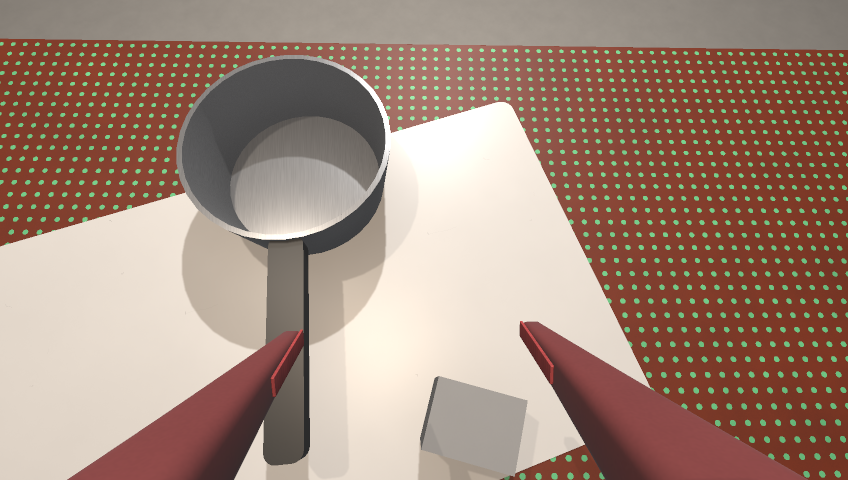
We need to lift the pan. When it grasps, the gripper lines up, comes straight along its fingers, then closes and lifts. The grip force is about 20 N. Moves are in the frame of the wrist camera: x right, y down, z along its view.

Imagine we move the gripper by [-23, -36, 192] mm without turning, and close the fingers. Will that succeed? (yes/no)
no

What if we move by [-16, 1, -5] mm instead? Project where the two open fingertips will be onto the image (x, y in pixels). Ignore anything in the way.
[242, 343] and [467, 334]

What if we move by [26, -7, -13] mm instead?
[384, 321] and [622, 312]

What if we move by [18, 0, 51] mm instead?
[380, 309] and [534, 303]

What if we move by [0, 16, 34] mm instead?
[328, 357] and [500, 350]

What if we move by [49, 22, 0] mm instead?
[466, 410] and [680, 400]

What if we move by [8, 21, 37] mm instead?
[351, 369] and [519, 362]

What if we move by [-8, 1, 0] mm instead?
[277, 341] and [493, 332]
